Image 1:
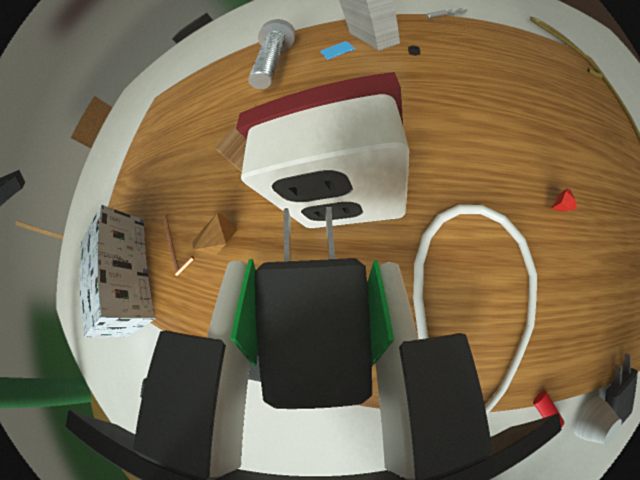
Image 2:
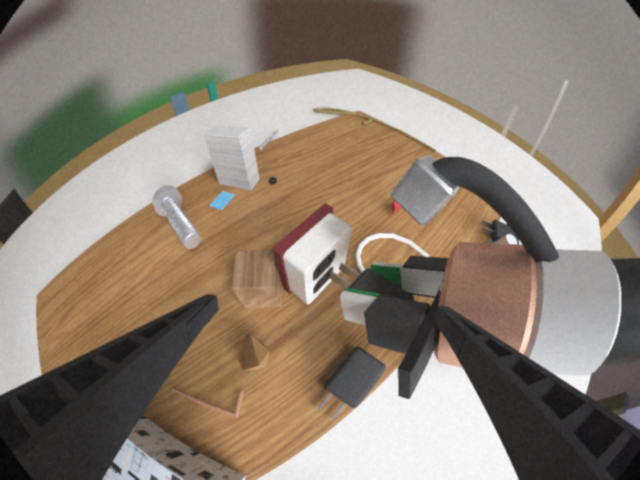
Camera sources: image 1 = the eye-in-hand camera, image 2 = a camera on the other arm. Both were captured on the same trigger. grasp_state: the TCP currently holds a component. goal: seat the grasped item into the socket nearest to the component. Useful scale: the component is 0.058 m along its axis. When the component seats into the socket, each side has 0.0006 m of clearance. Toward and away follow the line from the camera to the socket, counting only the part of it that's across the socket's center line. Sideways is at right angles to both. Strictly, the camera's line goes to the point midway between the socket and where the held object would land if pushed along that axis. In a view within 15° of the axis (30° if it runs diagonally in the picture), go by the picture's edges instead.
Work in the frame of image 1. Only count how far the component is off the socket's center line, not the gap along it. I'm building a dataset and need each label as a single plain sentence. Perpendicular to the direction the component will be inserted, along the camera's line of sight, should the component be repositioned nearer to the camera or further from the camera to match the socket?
It should be repositioned further from the camera.
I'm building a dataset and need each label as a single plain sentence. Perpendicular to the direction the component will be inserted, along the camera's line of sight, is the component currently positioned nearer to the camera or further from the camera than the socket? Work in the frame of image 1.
It is positioned nearer to the camera.
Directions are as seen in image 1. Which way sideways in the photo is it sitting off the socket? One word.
left
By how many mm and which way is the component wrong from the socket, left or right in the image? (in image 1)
2 mm left
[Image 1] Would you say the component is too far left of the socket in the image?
Yes
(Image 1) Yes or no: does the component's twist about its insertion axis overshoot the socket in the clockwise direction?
Yes
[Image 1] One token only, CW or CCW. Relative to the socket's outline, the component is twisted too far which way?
CW
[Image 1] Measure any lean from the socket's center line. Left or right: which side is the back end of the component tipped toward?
Right
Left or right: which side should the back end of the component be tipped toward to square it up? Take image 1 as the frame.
Left
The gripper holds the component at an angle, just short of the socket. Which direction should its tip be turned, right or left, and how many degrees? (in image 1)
Right, 1.9 degrees
